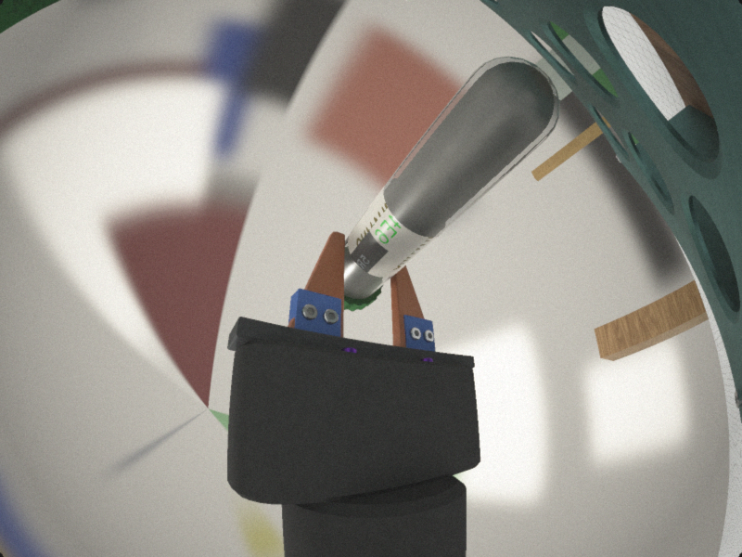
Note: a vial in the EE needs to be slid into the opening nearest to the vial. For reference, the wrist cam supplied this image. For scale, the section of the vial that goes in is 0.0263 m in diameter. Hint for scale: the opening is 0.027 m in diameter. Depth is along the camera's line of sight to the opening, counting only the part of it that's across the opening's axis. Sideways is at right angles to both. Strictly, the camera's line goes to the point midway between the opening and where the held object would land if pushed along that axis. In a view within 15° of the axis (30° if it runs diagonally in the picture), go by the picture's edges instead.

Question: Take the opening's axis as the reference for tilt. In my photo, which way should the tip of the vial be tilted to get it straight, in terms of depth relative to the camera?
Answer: Away from the camera
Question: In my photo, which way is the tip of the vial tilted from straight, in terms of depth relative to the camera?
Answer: Toward the camera
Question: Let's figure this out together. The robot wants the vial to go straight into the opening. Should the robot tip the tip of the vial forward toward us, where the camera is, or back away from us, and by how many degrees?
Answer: Back away from us, 3 degrees.
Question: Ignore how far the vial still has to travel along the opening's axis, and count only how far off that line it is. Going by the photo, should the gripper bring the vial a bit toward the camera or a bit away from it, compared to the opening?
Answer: A bit away from the camera, 3 mm.
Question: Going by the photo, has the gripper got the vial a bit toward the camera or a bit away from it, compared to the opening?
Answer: A bit toward the camera, 3 mm.
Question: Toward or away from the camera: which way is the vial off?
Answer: Toward the camera
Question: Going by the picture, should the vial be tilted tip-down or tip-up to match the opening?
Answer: tip-down
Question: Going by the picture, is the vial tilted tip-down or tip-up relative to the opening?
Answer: tip-up
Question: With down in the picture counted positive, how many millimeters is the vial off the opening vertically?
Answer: -5 mm
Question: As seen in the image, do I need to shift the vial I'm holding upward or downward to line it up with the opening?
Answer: downward
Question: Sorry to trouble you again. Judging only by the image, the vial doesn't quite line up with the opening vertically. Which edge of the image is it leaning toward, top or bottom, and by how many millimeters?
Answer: Top, 5 mm
